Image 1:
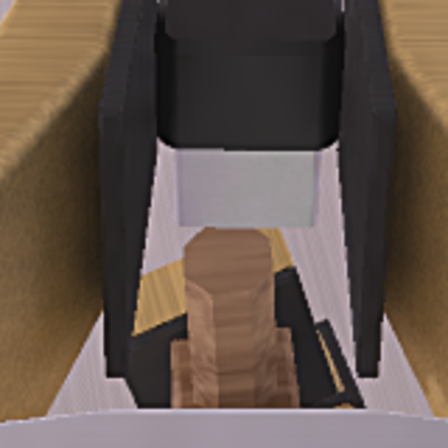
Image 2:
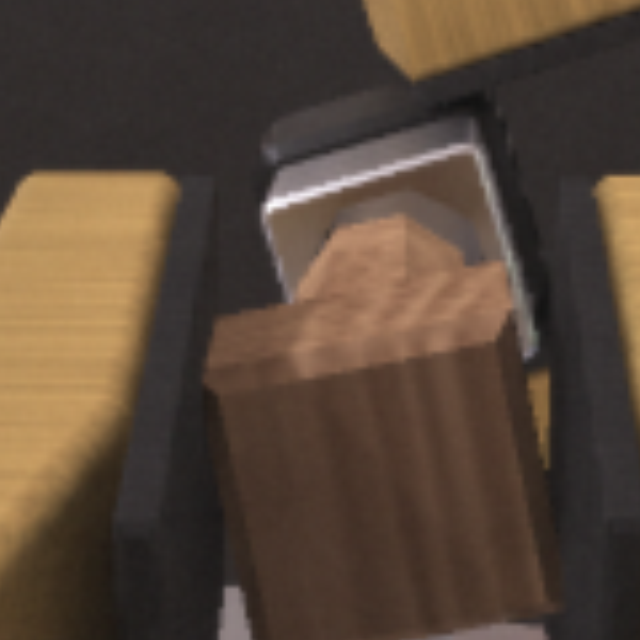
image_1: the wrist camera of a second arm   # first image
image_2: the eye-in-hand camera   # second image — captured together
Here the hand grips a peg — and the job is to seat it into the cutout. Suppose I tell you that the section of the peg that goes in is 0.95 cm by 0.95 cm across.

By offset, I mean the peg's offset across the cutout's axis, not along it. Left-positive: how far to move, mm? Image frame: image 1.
-1.9 mm
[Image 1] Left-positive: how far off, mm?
1.9 mm
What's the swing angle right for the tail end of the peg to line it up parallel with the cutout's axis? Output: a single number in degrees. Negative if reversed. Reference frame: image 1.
-3
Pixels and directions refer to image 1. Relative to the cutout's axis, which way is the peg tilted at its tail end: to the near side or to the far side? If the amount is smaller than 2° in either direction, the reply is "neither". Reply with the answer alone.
neither
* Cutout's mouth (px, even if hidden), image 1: [247, 176]
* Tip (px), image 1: [227, 256]
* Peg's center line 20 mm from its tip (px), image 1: [234, 380]
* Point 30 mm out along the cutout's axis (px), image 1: [242, 370]
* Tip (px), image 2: [386, 301]
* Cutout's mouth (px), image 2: [399, 281]
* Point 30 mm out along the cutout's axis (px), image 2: [391, 430]
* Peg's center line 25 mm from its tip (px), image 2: [384, 462]
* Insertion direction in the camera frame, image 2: [-0.04, -0.08, 1.00]
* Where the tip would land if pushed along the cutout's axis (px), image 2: [390, 253]
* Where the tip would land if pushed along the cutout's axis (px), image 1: [228, 175]
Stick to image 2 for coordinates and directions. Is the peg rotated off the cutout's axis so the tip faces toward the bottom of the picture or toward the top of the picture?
Up
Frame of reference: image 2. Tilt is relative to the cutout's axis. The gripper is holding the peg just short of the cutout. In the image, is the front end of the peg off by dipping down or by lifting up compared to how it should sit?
up
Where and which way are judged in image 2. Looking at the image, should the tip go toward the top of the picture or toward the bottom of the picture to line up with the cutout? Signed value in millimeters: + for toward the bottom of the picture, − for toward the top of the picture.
+1.8
